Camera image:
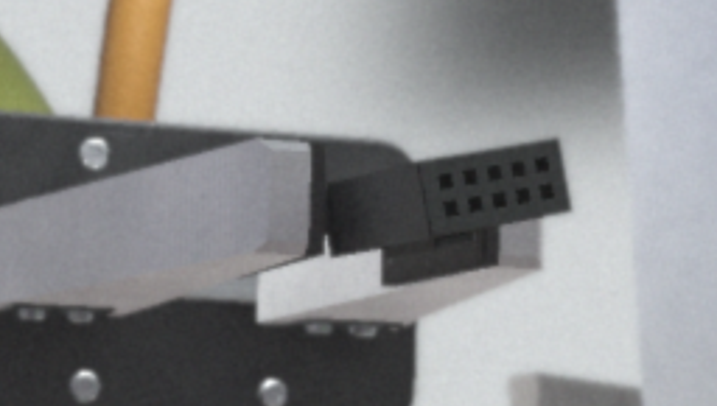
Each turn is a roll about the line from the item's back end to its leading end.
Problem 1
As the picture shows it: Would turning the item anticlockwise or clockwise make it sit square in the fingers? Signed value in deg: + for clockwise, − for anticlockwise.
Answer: 13
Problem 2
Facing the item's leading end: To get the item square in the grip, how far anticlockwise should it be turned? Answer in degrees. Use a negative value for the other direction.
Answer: -13
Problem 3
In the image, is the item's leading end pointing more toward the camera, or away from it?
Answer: toward
